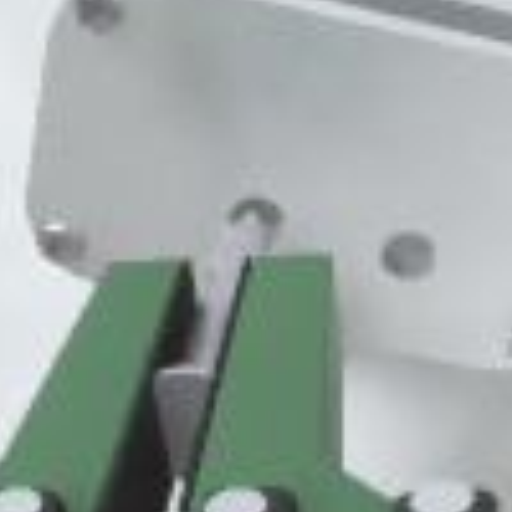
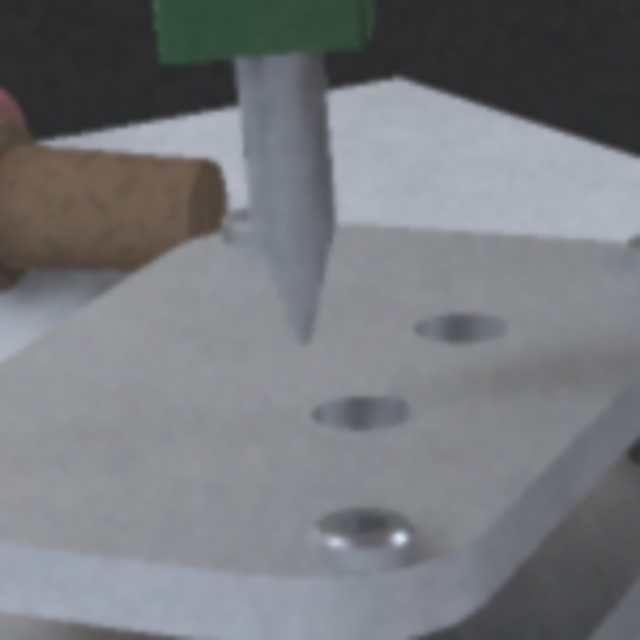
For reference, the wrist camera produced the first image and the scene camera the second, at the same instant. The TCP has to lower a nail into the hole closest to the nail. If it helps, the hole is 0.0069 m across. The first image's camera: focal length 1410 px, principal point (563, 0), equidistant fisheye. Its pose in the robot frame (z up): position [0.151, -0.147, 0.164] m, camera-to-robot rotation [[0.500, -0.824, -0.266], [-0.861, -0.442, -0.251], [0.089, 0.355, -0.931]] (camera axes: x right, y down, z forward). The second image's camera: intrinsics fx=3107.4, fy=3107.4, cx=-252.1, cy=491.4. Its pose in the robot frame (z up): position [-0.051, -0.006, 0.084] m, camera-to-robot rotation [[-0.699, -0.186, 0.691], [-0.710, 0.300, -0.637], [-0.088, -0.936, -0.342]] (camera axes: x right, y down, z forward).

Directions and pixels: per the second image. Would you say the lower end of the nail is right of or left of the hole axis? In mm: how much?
Left, 3.8 mm
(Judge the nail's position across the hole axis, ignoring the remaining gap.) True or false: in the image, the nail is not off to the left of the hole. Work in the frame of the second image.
False
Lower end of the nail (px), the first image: (253, 213)
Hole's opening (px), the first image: (256, 222)
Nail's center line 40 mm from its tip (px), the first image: (200, 402)
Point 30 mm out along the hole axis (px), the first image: (227, 363)
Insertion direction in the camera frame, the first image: [-0.09, -0.35, 0.93]
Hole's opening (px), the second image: (364, 412)
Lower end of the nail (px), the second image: (303, 343)
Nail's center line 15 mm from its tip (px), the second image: (285, 126)
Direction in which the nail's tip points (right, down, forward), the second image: [0.14, 0.93, 0.34]
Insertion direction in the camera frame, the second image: [0.09, 0.94, 0.34]
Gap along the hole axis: 4.8 mm
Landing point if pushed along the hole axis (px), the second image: (305, 410)
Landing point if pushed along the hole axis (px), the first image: (257, 194)
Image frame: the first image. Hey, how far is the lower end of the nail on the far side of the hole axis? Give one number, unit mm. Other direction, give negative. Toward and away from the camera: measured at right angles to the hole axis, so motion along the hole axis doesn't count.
-3.9
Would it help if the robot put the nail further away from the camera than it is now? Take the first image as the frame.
Yes
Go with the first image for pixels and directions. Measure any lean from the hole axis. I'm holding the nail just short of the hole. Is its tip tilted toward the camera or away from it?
Away from the camera.
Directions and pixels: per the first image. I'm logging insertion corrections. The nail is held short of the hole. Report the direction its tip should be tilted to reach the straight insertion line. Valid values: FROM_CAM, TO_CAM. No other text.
TO_CAM
